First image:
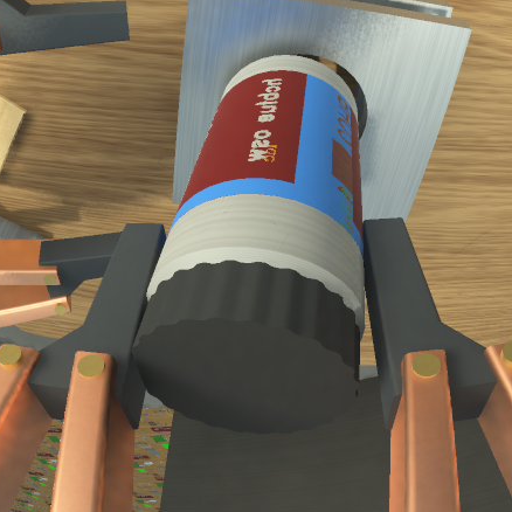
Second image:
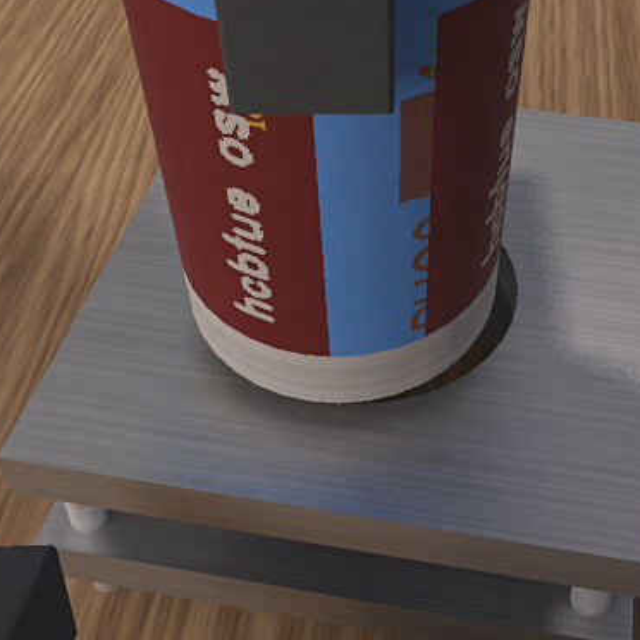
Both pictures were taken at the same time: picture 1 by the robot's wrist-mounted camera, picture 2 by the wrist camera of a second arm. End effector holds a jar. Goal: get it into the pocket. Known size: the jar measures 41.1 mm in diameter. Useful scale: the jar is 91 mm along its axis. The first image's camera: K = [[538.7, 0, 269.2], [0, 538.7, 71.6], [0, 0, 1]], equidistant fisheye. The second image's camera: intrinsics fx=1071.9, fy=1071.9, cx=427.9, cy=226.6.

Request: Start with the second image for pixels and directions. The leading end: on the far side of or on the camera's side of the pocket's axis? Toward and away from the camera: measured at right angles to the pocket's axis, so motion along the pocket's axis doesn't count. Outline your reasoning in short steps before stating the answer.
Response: The second image: leading end at [344, 282], pocket at [366, 283]
The first image: leading end at [288, 114], pocket at [298, 117]
Let g be the gap along the axis, d the offset away from the second image's camera, and s the offset to the right in the second image
s ≈ -3.1 mm
In the second image it looks 0.1 mm out along the axis: 0.7 g + 0.71 d + 0.01 s = 0.1
In the first image it looks -2.9 mm across the axis (right is positive): 1.0 d + 0.01 s = -2.9
Solving: g = 3.1 mm, d = -2.9 mm
So: camera's side
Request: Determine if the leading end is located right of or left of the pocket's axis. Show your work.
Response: Leading end at [344, 282], pocket at [366, 283]
Gap along the axis ≈ 3.2 mm
Pushed straight in, it lands at [345, 298]
Its miss has a component of 22.0 px left
Scale that way ≈ 7.17 px/mm
Offset = 22.0 / 7.17 = 3.1 mm
So: left
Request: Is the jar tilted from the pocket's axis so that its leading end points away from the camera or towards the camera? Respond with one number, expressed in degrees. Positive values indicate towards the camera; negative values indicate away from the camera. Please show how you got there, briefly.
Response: Leading end at [344, 282]
30 mm back along its center line: [336, 119]
If it were straight, that would be at [336, 103]
The difference has a component of 15.3 px towards the camera
At about 5.08 px/mm, that's 15.3 / 5.08 = 3.0 mm
Its rear end leans asin(3.0 / 30) = 6° that way, so its leading end points away from the camera
So: -6
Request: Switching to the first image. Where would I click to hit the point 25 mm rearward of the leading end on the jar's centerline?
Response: [280, 163]
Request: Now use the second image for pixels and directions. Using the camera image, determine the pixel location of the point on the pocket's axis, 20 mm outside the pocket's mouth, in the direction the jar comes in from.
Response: [364, 173]
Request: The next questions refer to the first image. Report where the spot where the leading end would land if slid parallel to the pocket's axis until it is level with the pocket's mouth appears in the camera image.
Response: [288, 109]
